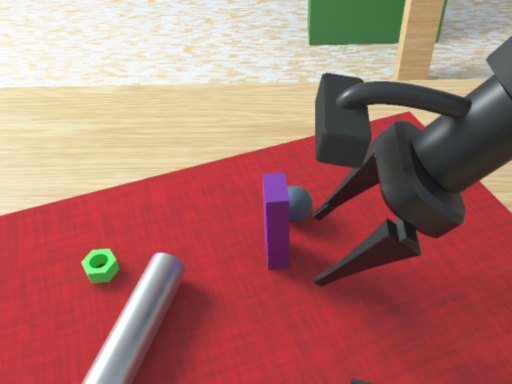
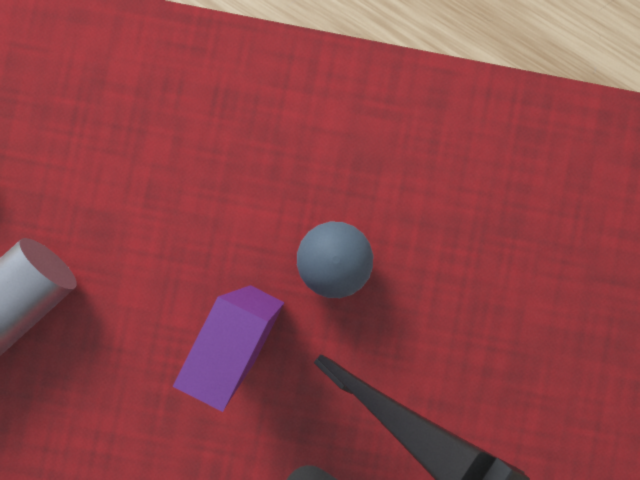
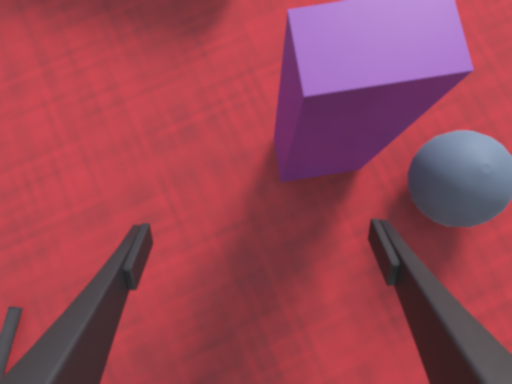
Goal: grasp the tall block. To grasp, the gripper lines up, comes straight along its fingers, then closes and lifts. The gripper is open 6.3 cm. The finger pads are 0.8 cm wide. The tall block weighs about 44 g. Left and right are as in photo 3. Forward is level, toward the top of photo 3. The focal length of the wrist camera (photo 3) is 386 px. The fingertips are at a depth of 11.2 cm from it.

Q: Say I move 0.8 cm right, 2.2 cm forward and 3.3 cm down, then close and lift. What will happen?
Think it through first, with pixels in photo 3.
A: Open fingertips: (198, 179) and (361, 176)
Their height above the table: 0.6 cm
Way in: clear.
The fingers overlap it by 0.5 cm from their tips.
They only catch its edge, so the first finger pushes it aside.
Answer: A finger catches its edge, and pushes it aside.

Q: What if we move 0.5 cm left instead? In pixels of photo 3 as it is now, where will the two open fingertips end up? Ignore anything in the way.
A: (135, 232) and (351, 228)

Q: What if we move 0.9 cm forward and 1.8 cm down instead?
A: (167, 210) and (353, 206)

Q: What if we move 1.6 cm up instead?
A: (134, 228) and (386, 223)
